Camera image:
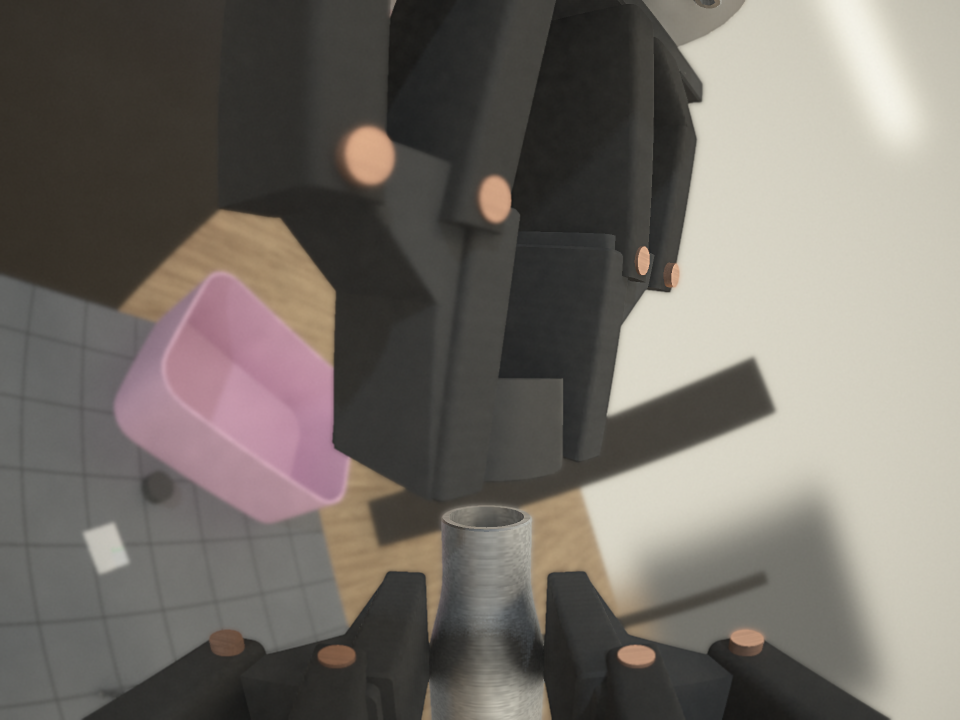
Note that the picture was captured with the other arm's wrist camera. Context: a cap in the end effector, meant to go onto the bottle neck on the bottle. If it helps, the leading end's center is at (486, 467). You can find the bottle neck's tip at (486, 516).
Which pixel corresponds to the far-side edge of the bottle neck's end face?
(486, 504)
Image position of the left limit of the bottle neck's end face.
(440, 515)
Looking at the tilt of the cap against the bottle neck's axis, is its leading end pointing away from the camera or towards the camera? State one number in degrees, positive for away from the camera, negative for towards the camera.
0
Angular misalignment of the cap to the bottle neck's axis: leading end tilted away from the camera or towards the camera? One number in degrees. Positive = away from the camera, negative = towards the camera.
0
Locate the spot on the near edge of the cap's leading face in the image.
(486, 483)
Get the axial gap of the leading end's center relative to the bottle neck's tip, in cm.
1.11 cm
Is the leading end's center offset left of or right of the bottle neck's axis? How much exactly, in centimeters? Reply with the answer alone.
0.00 cm
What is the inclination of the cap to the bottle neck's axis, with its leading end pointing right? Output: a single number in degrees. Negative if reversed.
0
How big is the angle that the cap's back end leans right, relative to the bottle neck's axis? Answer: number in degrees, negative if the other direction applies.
0
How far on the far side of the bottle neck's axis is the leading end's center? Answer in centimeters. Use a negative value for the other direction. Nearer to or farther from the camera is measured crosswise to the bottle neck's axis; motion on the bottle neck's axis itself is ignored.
-1.31
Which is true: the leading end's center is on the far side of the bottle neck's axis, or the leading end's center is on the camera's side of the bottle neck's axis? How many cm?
camera's side, 1.31 cm
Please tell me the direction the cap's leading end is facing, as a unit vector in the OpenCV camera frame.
[0.00, 1.00, -0.02]
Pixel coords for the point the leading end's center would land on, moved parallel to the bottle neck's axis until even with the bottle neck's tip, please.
(486, 540)
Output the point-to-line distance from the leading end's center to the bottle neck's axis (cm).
1.31 cm
